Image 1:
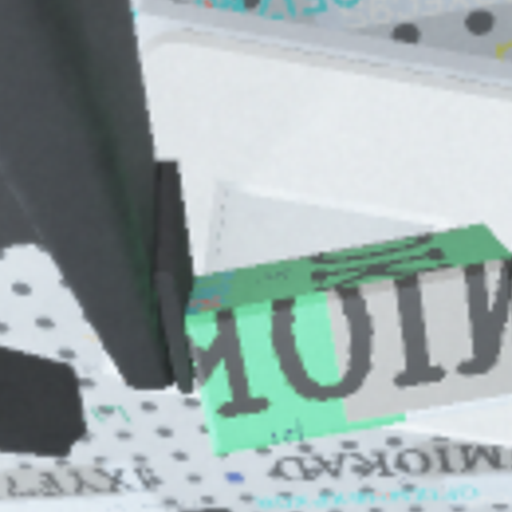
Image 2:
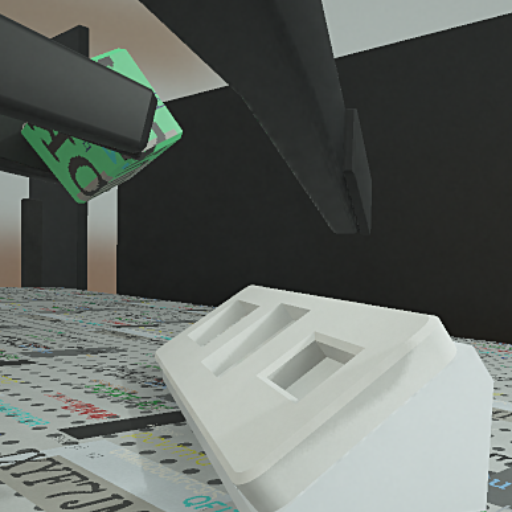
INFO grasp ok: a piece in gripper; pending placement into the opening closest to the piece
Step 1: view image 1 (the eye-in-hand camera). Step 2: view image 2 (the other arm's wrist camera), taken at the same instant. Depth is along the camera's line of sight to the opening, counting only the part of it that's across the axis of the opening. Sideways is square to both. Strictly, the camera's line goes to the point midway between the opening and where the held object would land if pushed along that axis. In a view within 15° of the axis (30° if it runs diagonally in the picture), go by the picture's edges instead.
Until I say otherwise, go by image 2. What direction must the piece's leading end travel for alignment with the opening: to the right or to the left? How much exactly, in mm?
right, 7 mm

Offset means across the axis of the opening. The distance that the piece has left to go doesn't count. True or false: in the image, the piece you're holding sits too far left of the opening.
True
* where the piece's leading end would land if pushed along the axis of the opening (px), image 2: [285, 379]
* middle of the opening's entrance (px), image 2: [306, 362]

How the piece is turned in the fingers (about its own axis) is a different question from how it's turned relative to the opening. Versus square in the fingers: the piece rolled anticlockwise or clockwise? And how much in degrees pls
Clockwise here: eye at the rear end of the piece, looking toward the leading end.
anticlockwise, 10 degrees

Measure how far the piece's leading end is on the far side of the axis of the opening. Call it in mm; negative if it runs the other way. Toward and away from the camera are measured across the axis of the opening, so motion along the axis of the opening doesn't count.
-2

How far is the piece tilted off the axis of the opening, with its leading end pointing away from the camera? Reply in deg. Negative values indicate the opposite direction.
0

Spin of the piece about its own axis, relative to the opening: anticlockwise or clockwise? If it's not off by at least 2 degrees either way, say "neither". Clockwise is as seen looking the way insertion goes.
anticlockwise

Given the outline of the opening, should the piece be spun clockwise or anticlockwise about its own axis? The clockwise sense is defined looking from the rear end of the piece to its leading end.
clockwise
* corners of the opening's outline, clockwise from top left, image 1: [225, 191], [437, 227], [414, 331], [210, 298]
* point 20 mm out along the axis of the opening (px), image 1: [326, 287]
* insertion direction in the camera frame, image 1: [0.00, -0.44, 0.90]
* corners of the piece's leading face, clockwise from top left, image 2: [83, 203], [129, 164], [180, 138], [129, 178]
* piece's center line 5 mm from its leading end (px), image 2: [116, 154]
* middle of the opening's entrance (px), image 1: [322, 263]
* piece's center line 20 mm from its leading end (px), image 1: [357, 356]
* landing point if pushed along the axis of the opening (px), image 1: [327, 221]
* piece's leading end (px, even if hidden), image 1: [347, 312]
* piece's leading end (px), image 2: [129, 172]
